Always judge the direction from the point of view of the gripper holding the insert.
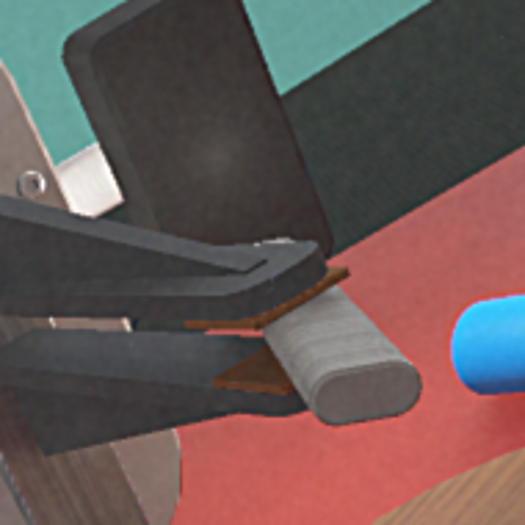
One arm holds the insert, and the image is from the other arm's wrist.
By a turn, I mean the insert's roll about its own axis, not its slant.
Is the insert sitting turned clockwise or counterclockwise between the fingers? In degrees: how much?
Counterclockwise, 17°
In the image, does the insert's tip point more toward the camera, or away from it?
Toward
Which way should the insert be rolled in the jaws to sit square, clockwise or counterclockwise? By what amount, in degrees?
Clockwise, 17°
